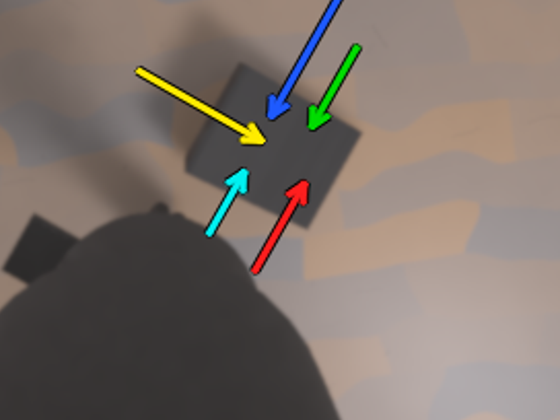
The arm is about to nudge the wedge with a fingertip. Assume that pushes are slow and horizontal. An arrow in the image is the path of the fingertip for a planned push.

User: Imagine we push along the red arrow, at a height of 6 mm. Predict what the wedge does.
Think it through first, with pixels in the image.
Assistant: The push goes from (255, 270) to (304, 184).
In the image, it goes mostly up.
The center of mass is at (258, 138).
The push's line passes right of the center of mass.
Pushing up, right of the center of mass, turns it counterclockwise.
Answer: It slides, and turns counterclockwise by about 30° (seen from above).
